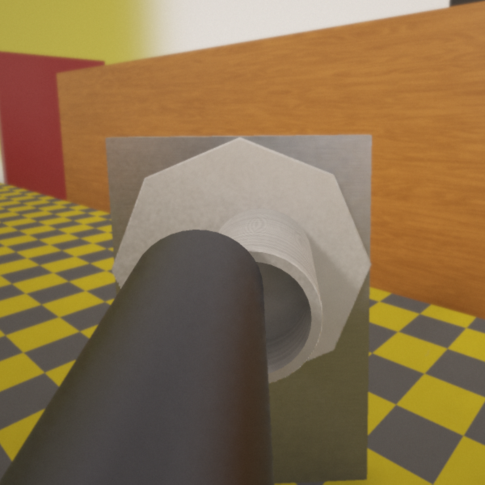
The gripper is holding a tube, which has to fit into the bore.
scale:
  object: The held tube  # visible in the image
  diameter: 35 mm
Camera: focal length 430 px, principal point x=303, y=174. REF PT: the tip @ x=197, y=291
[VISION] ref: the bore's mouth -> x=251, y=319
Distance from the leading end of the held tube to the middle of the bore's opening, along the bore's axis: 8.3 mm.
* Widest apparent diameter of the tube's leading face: 133 px
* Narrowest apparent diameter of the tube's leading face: 119 px
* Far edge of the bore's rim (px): x=233, y=373
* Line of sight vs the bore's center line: 27°
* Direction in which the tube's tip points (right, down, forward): [-0.12, -0.21, 0.97]
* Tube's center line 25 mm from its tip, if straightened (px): x=174, y=339
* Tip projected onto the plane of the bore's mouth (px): x=203, y=279
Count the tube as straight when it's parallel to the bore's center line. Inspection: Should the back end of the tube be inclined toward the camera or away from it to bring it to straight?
The back end should be inclined 3° toward the camera.
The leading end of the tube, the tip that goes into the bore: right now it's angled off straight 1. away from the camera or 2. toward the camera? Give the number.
2
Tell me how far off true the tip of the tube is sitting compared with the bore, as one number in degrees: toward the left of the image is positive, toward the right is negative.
5°
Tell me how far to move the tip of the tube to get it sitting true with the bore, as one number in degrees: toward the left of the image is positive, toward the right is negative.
-5°
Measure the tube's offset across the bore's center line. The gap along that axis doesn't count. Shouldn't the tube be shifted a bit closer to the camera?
No
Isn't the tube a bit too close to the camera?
Yes
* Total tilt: 6°
